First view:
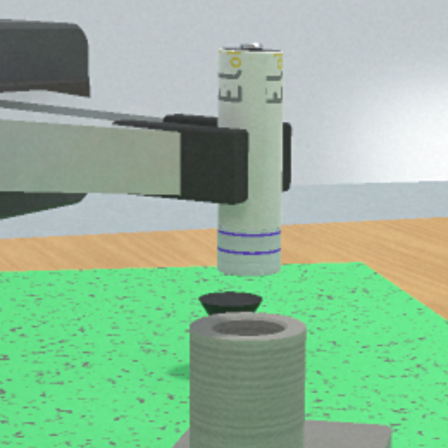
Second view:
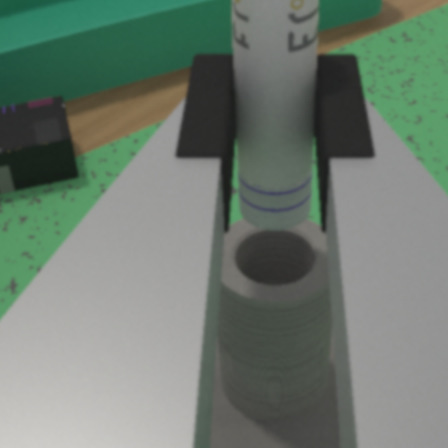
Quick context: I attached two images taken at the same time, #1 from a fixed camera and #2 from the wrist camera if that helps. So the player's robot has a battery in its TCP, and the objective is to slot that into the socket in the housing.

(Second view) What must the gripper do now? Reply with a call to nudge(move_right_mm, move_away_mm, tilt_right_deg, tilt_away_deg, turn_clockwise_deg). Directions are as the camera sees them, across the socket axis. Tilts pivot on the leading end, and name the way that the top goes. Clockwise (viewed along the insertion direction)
nudge(0.0, 0.0, 0, 0, 0)
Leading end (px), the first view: (249, 271)
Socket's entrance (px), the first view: (248, 325)
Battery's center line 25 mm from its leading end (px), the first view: (250, 162)
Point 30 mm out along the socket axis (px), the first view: (249, 197)
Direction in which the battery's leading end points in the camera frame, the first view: [-0.05, 0.97, 0.23]
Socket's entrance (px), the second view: (274, 254)
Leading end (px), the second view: (275, 207)
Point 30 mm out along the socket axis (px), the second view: (275, 137)
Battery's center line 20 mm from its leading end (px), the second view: (275, 124)
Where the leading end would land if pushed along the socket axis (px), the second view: (274, 254)
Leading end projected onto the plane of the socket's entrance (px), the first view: (248, 325)
